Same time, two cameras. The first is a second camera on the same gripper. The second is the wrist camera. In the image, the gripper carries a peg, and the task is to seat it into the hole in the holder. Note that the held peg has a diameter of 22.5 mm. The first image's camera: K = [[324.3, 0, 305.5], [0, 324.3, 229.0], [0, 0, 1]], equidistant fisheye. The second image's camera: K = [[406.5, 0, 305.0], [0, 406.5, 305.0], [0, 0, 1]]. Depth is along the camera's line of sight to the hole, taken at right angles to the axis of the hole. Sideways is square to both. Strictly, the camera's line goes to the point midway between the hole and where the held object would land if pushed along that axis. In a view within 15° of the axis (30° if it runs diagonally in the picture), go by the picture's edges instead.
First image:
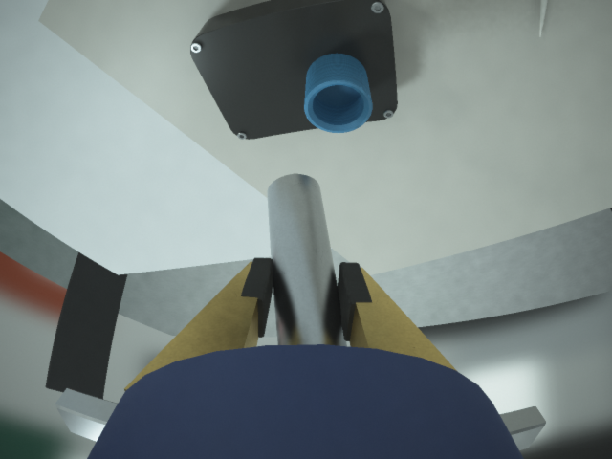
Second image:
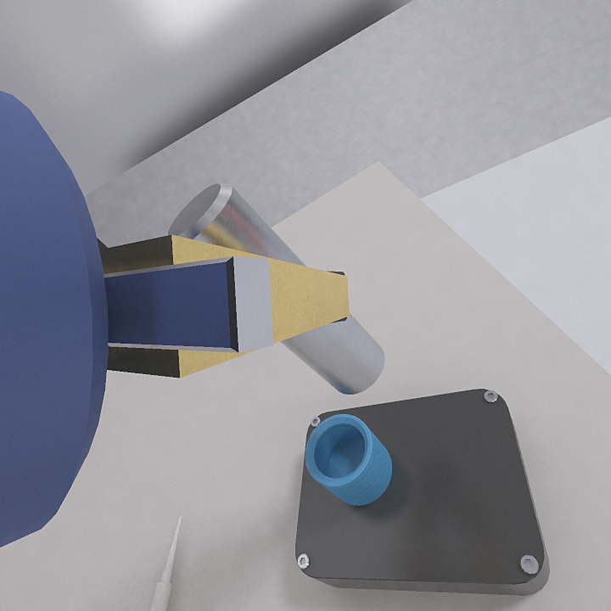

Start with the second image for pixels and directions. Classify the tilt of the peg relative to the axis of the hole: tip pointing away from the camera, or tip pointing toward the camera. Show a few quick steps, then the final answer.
Tip at [359, 369]
50 mm back along its center line: [272, 285]
If it were straight, that would be at [293, 278]
The difference has a component of 10.1 px away from the camera
At about 1.98 px/mm, that's 10.1 / 1.98 = 5.1 mm
Its tail end leans asin(5.1 / 50) = 6° that way, so its tip points toward the camera
Answer: toward
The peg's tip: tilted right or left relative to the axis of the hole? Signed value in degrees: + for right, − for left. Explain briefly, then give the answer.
Tip at [359, 369]
50 mm back along its center line: [272, 285]
If it were straight, that would be at [293, 278]
The difference has a component of 19.2 px left
At about 3.42 px/mm, that's 19.2 / 3.42 = 5.6 mm
Its tail end leans asin(5.6 / 50) = 6° that way, so its tip points right
Answer: 6
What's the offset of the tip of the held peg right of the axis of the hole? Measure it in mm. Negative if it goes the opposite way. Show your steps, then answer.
Tip at [359, 369], hole at [336, 447]
Gap along the axis ≈ 30.6 mm
Pushed straight in, it lands at [388, 407]
Its miss has a component of 65.0 px right
Scale that way ≈ 2.44 px/mm
Offset = 65.0 / 2.44 = 26.6 mm
Answer: 26.6
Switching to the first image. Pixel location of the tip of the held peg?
[293, 188]
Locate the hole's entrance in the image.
[338, 108]
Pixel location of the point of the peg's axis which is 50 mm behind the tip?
[306, 300]
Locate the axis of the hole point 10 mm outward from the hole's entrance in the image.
[339, 123]
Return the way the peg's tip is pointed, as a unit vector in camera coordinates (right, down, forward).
[-0.11, -0.84, 0.53]
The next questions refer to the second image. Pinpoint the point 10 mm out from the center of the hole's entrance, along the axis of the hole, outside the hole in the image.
[326, 437]
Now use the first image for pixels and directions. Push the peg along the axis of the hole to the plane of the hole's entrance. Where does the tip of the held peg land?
[297, 138]
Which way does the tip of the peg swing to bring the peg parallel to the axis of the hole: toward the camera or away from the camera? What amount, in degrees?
toward, 1 deg
